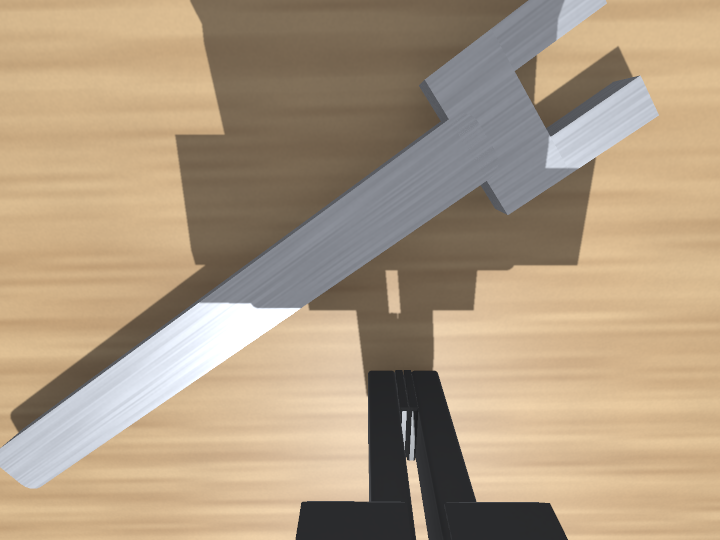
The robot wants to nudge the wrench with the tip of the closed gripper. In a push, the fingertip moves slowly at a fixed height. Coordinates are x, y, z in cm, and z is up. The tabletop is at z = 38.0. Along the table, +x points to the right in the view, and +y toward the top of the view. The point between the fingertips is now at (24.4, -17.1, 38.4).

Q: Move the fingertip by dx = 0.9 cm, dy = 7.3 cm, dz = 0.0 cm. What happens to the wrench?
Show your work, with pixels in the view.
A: The push goes from (401, 393) to (458, 74).
In the view, it goes mostly up.
The center of mass is at (293, 270).
The push's line passes right of the center of mass.
Pushing up, right of the center of mass, turns it counterclockwise.
Answer: It slides, and turns counterclockwise by about 20° (seen from above).
